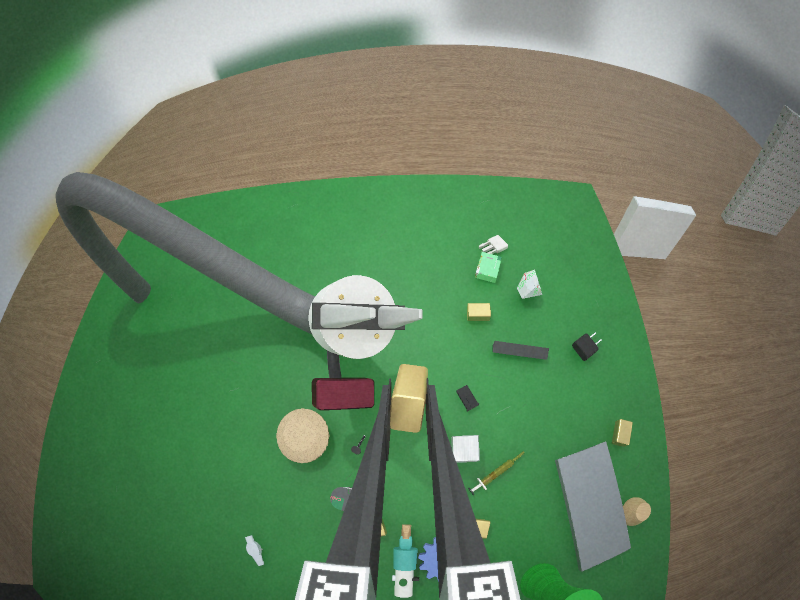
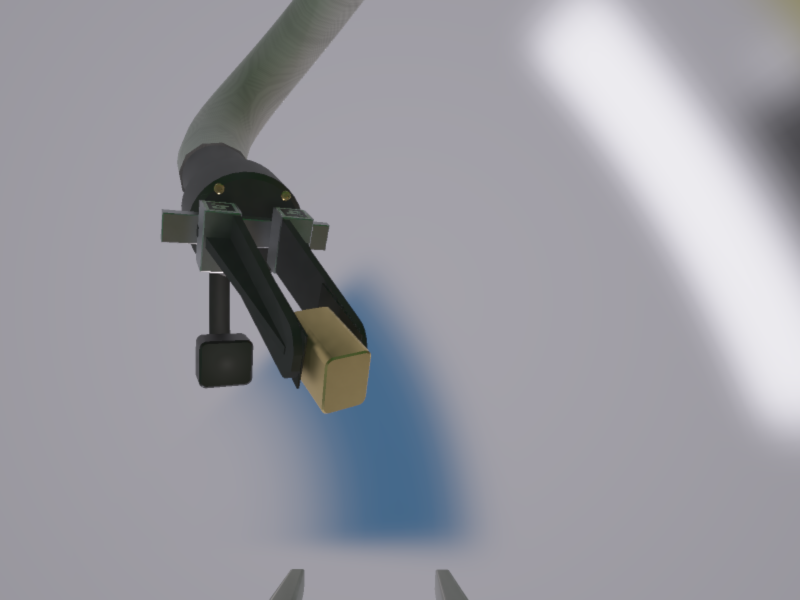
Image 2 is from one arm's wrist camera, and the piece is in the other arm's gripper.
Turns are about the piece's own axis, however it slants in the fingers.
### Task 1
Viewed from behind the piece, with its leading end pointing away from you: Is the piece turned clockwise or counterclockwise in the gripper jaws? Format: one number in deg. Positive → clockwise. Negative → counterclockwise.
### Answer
6
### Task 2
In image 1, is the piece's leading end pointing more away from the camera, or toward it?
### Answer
Away
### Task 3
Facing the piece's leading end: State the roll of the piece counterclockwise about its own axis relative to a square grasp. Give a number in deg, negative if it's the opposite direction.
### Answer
6
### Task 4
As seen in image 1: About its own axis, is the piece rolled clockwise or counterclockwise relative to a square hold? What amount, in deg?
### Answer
6 degrees clockwise
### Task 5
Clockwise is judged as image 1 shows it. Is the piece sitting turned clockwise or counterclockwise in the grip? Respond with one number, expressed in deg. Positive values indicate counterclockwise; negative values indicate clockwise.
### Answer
-6
